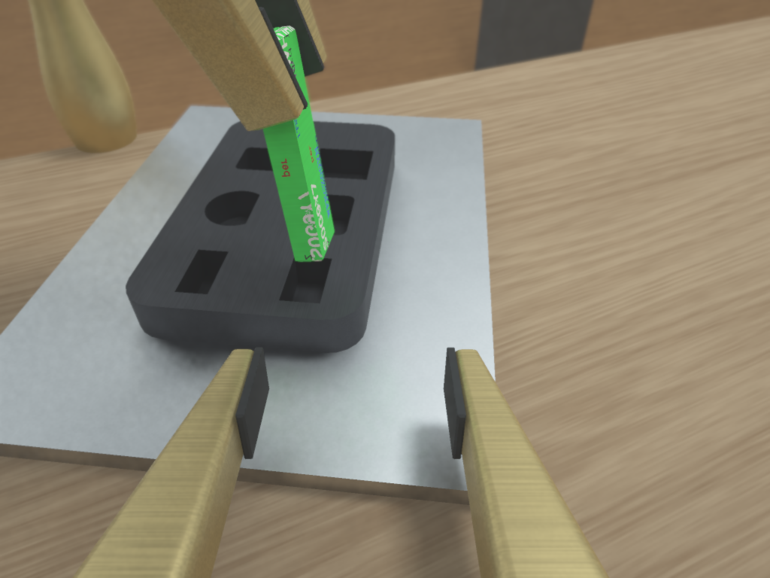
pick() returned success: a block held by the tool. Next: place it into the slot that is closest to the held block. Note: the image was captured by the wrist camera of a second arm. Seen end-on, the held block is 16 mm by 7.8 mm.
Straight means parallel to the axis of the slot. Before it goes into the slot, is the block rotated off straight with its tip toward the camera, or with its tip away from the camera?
It's rotated with its tip toward the camera.
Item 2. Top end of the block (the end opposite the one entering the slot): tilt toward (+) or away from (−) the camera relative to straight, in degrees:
-10°
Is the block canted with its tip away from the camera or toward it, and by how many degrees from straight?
Tip toward the camera, 10°
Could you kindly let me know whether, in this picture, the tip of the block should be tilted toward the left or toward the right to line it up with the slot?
The tip should be tilted toward the left.
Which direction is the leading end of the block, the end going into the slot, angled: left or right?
right
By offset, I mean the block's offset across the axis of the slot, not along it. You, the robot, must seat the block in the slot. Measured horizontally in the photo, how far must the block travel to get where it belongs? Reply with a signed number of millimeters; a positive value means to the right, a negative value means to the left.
-3.7 mm
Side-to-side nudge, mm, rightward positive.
-3.7 mm
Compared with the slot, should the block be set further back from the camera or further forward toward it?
Further back
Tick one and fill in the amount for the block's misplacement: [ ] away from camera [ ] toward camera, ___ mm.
Toward camera, 1.0 mm
